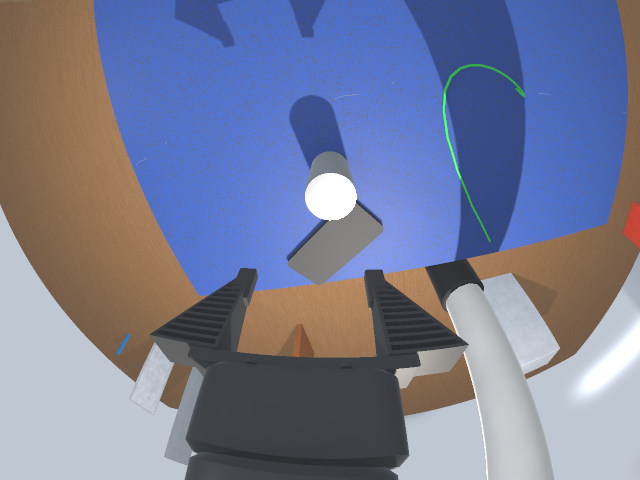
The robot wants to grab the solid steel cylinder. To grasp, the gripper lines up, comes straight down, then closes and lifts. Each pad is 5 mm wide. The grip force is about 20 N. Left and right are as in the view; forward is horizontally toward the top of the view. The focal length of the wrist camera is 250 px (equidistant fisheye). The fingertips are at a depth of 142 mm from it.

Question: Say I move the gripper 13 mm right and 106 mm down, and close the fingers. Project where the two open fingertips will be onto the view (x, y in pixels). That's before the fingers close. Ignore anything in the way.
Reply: (298, 199) and (364, 200)

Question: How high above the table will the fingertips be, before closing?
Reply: 93 mm

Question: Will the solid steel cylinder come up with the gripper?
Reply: No

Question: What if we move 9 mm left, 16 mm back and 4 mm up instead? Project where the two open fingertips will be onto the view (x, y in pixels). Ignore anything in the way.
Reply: (247, 296) and (347, 298)

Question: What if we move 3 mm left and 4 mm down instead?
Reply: (253, 268) and (357, 269)
